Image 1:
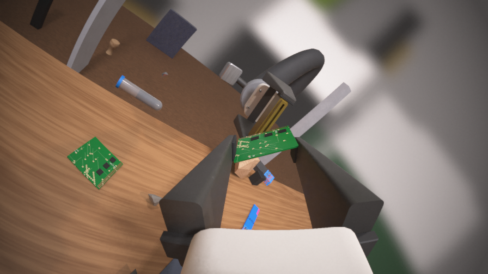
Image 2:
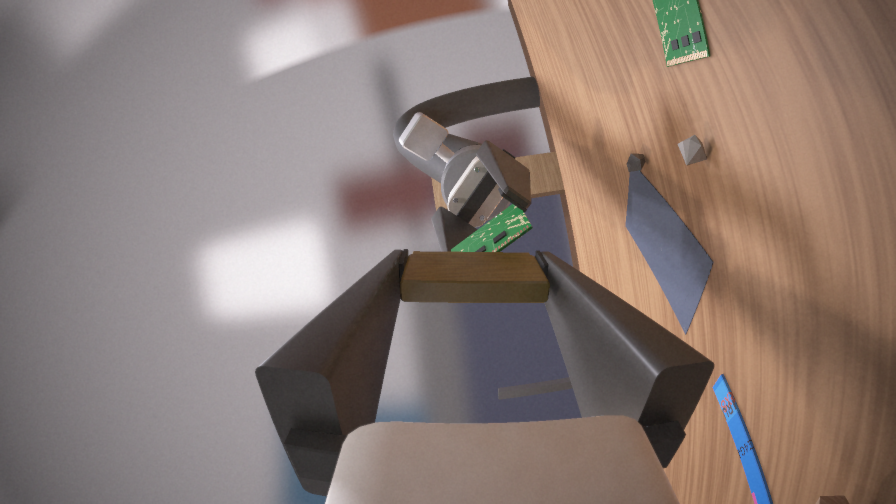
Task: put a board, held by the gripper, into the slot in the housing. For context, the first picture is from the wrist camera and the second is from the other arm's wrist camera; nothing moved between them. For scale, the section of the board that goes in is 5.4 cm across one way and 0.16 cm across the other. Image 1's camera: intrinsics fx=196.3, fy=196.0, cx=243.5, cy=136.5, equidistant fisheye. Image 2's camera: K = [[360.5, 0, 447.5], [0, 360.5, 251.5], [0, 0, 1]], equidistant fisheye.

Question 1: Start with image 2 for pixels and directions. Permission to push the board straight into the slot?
No. Roll the board 40° counterclockwise, as seen from its rear end. Move the board 9.2 mm left and 2.0 mm toward the camera. Then guide it straight in.

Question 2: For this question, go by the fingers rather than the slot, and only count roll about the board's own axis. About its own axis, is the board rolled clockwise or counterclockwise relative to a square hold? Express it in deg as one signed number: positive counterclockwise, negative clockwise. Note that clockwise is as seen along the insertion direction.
+17
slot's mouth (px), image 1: (268, 125)
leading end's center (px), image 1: (263, 132)
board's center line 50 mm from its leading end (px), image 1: (265, 153)
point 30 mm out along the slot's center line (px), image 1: (271, 134)
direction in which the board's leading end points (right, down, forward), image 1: [0.05, -0.35, 0.93]
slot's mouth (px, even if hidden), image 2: (471, 258)
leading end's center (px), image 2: (489, 257)
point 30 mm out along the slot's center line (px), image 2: (469, 239)
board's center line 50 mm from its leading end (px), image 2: (484, 227)
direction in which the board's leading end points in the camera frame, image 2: [-0.04, 0.37, -0.93]
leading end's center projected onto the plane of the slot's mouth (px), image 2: (489, 258)
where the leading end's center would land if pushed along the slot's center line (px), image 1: (263, 132)

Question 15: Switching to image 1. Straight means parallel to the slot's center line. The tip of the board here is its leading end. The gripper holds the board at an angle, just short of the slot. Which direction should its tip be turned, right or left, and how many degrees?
Left, 2 degrees

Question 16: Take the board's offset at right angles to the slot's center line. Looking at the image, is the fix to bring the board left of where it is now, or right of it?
The fix is to bring it right.
